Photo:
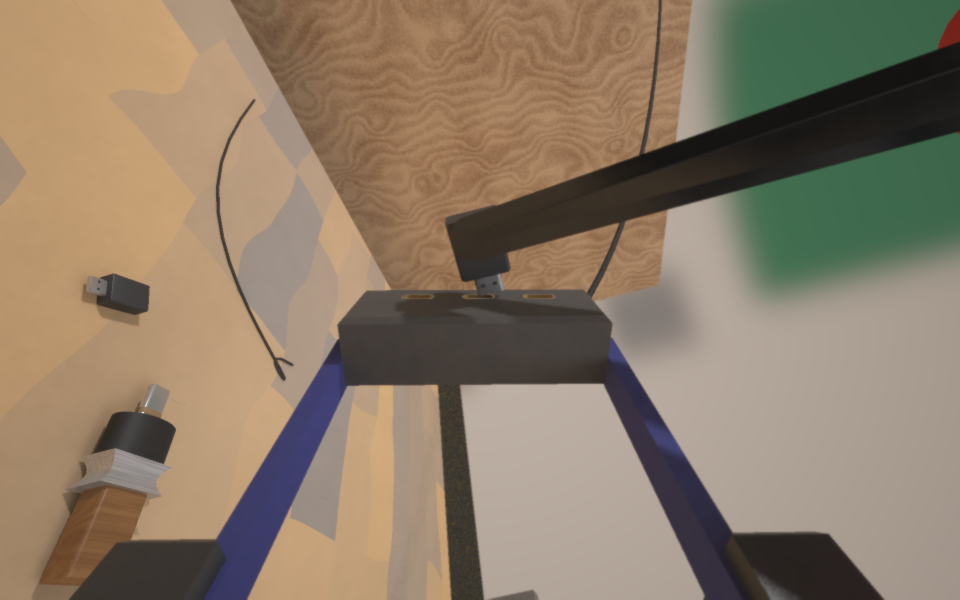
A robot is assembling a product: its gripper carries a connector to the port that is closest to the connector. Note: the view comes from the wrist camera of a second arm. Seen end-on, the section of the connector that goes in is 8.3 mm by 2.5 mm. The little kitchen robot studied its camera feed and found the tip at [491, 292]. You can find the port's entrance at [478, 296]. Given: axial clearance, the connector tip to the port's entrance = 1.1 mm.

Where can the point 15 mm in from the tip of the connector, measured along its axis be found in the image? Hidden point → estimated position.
[479, 247]
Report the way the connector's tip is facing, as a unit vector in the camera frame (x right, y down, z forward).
[0.24, 0.86, 0.46]
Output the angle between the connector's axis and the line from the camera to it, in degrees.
63.6 degrees
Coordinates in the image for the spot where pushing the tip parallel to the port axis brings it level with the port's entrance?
[490, 295]
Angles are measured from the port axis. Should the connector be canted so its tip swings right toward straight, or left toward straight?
Left
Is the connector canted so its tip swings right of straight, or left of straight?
Right
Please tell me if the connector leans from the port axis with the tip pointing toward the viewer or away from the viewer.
away
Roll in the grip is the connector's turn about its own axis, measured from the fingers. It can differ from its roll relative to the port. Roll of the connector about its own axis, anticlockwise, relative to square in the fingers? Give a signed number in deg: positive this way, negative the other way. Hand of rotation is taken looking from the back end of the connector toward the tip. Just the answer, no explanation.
21.6
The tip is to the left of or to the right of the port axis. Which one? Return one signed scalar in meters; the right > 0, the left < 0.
0.0038
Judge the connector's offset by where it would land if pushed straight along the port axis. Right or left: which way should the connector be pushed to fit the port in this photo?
It should be pushed to the left.
